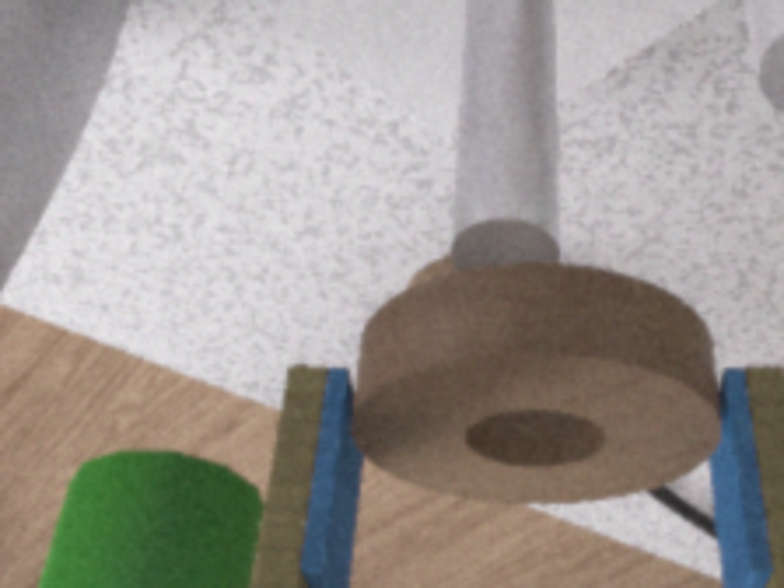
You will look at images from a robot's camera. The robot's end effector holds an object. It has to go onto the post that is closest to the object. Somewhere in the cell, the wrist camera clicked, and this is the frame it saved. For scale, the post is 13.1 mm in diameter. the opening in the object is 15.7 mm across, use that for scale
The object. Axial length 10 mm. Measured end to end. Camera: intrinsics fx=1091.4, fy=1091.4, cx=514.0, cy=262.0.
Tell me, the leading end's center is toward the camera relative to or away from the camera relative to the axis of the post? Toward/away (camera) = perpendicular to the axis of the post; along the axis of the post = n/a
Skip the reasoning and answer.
Away
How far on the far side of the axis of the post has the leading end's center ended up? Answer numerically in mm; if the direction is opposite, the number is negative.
+4.6
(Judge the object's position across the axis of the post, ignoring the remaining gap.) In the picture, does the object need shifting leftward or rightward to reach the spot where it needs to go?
It needs shifting leftward.
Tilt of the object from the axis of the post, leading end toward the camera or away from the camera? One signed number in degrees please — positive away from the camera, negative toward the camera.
-6.5
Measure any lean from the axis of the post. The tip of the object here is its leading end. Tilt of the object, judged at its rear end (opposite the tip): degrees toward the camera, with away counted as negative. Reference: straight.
-6.5°
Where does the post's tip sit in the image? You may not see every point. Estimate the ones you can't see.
[505, 254]
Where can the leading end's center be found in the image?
[535, 355]
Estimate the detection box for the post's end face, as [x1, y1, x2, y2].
[450, 218, 559, 287]
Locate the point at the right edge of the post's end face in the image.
[559, 254]
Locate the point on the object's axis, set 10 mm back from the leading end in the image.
[535, 435]
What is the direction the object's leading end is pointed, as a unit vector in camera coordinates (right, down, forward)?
[0.02, -0.84, 0.54]
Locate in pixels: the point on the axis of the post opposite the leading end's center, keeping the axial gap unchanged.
[503, 332]
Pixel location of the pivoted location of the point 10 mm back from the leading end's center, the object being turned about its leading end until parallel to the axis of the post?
[536, 431]
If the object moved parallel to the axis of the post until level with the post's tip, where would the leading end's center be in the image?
[535, 278]
